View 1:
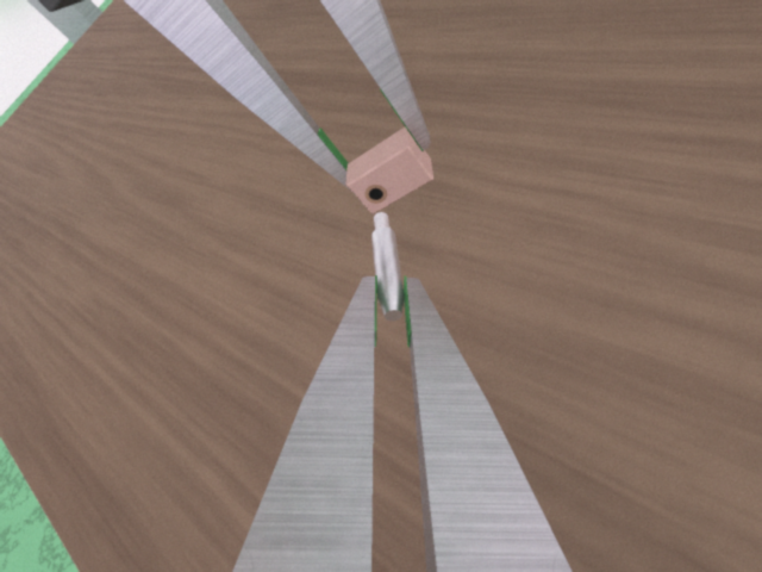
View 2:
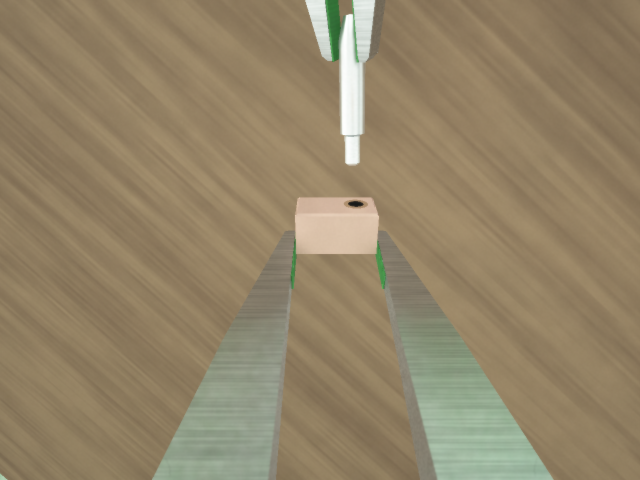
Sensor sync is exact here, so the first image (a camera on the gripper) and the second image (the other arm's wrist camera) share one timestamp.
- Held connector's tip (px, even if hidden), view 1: (380, 216)
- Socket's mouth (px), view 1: (376, 194)
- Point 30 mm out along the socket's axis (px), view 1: (375, 242)
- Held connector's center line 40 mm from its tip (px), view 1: (390, 296)
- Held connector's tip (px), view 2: (352, 164)
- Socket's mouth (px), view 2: (355, 204)
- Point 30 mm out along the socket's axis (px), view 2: (359, 122)
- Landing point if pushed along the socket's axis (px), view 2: (351, 203)
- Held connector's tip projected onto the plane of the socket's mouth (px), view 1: (380, 193)
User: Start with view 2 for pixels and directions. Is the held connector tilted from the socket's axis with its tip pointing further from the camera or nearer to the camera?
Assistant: Nearer
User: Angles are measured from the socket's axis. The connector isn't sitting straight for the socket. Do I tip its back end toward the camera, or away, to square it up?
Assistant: Toward
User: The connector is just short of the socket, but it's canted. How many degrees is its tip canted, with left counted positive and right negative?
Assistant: -2.4°
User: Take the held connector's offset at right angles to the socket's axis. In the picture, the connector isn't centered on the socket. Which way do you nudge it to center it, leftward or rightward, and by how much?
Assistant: Rightward, 1.8 mm
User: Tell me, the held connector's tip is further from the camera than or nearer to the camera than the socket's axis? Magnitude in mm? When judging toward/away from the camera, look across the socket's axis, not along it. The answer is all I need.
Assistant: Further, 0.8 mm
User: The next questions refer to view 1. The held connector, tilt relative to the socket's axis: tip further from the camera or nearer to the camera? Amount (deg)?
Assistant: Nearer, 3.2°
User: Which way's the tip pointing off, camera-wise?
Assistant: Toward the camera.
